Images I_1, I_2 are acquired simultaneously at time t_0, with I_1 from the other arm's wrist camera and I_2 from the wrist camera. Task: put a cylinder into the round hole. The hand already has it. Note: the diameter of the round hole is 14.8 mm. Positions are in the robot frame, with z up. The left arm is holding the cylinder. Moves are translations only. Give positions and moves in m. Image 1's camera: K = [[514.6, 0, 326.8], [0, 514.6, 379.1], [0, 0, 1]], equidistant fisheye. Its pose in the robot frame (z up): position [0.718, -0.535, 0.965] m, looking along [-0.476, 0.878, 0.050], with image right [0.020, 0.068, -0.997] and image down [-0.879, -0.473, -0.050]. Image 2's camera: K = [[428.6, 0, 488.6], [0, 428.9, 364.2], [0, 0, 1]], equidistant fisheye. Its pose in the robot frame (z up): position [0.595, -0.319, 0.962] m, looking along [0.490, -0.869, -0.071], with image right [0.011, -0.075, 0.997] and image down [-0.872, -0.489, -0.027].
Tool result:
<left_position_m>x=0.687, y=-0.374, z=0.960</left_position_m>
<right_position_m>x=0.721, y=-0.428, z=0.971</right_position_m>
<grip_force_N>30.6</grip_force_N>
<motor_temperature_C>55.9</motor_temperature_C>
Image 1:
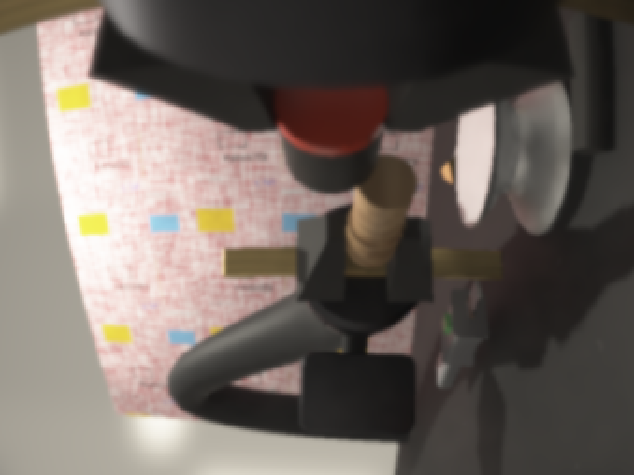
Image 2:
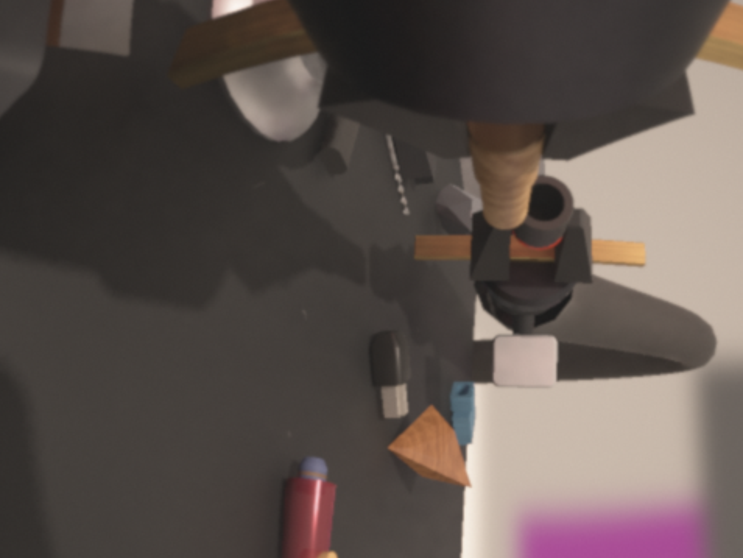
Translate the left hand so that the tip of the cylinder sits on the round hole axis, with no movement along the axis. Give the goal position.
x=0.691, y=-0.372, z=0.973

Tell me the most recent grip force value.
30.6 N
